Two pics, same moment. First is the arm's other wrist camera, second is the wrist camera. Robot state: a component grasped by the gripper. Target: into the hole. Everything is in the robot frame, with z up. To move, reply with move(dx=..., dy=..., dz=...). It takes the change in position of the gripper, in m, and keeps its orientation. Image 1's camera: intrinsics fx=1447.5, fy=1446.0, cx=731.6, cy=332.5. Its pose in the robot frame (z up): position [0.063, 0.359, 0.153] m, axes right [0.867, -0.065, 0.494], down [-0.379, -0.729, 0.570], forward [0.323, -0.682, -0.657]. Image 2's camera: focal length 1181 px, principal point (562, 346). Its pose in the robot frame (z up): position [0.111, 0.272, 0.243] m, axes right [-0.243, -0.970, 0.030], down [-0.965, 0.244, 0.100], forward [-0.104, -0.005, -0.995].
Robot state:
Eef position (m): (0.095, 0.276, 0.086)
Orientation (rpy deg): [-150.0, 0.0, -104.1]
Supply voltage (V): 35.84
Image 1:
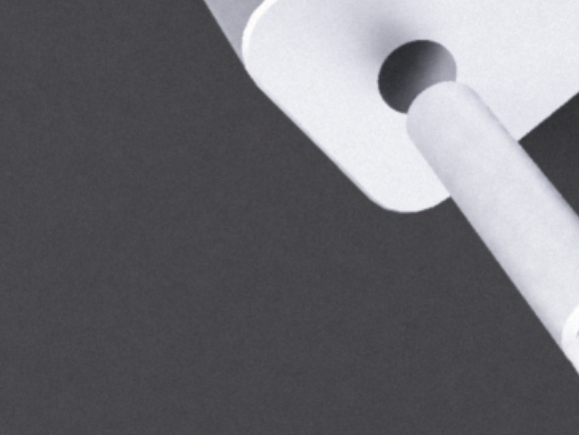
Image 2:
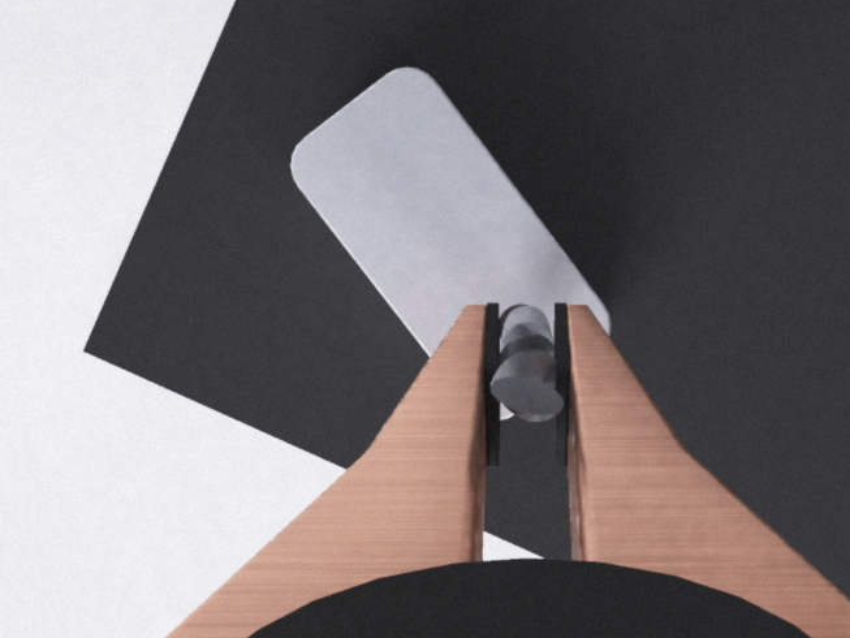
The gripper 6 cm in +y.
move(dx=0.000, dy=0.060, dz=0.000)
